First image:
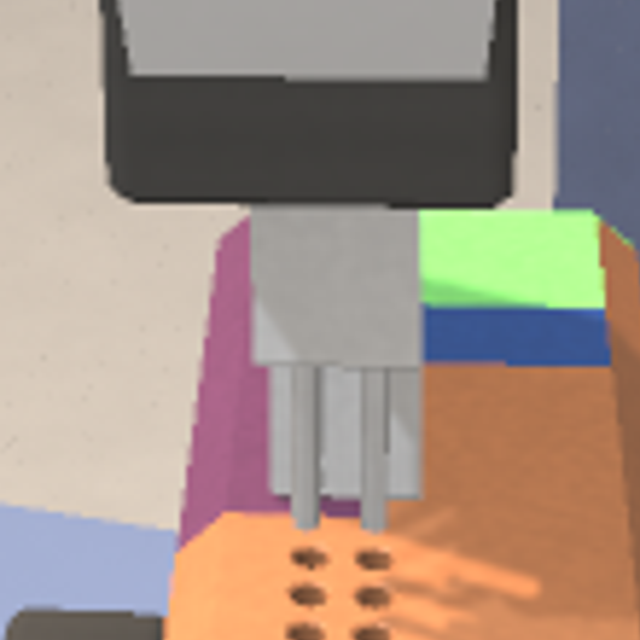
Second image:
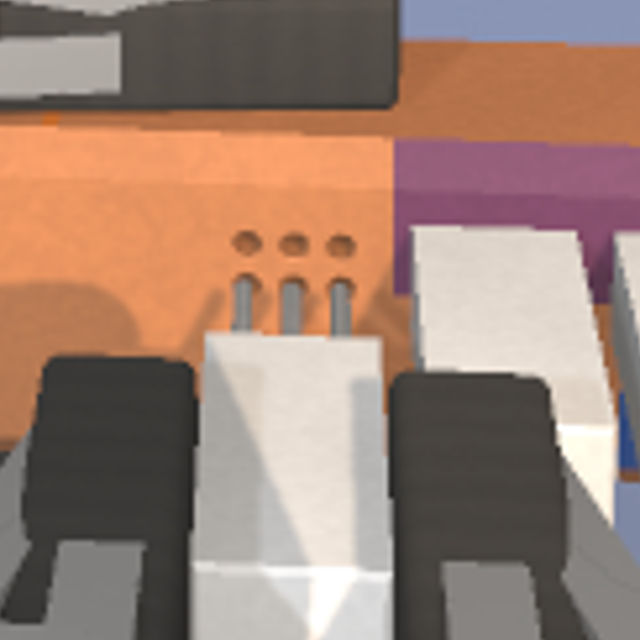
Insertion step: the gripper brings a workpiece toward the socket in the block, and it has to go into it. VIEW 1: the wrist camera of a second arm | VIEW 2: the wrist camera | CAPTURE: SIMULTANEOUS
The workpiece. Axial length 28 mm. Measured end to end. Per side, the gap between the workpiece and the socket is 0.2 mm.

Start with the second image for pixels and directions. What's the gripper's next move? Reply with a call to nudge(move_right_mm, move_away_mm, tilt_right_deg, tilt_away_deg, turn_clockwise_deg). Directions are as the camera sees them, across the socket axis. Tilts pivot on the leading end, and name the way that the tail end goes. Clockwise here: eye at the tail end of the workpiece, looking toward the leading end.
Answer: nudge(0.1, 0.0, 0, 0, 0)
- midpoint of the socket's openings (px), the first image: (342, 594)
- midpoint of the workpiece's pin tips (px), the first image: (341, 488)
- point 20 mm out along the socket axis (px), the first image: (339, 136)
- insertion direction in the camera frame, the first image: [0.05, 0.93, 0.37]
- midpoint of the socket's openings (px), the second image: (294, 268)
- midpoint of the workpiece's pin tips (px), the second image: (291, 312)
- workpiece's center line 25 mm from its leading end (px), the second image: (291, 588)
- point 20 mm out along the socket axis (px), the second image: (292, 466)
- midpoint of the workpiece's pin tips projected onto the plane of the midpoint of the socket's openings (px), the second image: (291, 268)
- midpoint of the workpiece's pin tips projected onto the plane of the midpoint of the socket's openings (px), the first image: (342, 596)
